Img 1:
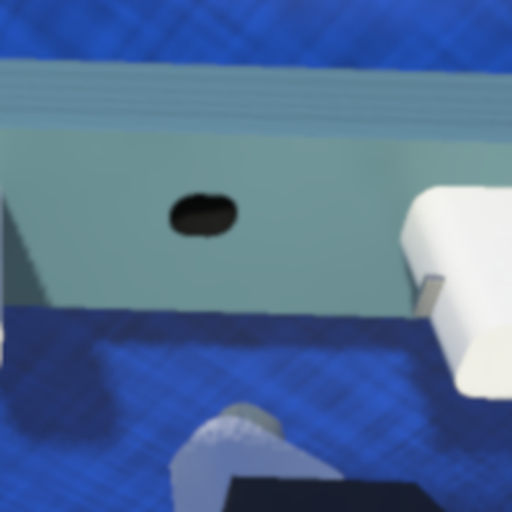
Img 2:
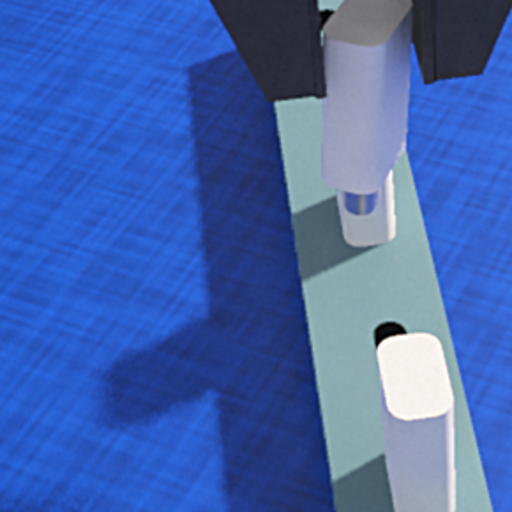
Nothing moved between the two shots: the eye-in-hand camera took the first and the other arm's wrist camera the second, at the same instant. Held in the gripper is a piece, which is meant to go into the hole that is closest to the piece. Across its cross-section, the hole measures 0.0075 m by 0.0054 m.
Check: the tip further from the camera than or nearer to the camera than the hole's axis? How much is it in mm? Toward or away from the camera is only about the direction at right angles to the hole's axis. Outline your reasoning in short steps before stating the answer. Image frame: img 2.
Img 2: tip at (362, 202), hole at (390, 338)
Img 1: tip at (248, 426), hole at (203, 215)
Let g be the gap along the axis, d the offset away from img 2's camera, and s the offset to the right in img 2
s ≈ -2.8 mm
In img 2 it looks 19.8 mm out along the axis: 0.68 g + 0.73 d + 0.01 s = 19.8
In img 1 it looks 19.5 mm out along the axis: 0.55 g - 0.35 d - 0.76 s = 19.5
Solving: g = 30.7 mm, d = -1.4 mm
Answer: Nearer, 1.4 mm
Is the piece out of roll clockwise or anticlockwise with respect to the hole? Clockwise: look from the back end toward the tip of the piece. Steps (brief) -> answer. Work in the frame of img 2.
Across its tip, its midline runs from (348, 198) to (377, 206)
Matched to the hole, that would run from (347, 203) to (377, 201)
So it's rolled about 29° clockwise
Answer: Clockwise
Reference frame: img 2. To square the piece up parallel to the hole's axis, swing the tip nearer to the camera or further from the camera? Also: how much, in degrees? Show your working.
If it were straight, the piece would be seen about 48° from end-on
It's seen about 52° from end-on
Its back end leans 52 - 48 = 4° further from the camera, so its tip points nearer to the camera
Answer: Further, 4°
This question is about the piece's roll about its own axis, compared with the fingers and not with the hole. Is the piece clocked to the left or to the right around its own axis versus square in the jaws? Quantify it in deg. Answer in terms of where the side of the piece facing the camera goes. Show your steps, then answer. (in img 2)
Across its tip, its midline runs from (348, 198) to (377, 206)
Square in the fingers, that would run from (347, 203) to (377, 201)
So it's rolled about 29° to the left
Answer: Left, 29°
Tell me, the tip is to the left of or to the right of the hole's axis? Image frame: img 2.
Left
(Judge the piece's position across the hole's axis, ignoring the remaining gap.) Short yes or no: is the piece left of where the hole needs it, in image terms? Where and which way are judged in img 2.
Yes
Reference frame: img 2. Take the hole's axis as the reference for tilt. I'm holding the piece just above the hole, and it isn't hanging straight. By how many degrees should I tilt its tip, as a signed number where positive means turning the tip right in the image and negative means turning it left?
5°
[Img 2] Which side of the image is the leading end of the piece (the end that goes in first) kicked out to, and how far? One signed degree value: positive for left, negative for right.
5°
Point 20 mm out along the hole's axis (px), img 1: (226, 330)
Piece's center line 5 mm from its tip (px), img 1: (254, 460)
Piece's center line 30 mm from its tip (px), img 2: (369, 20)
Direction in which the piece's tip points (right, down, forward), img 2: [-0.03, 0.73, 0.68]
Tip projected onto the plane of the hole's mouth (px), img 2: (373, 346)
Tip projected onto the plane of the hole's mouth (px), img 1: (209, 239)
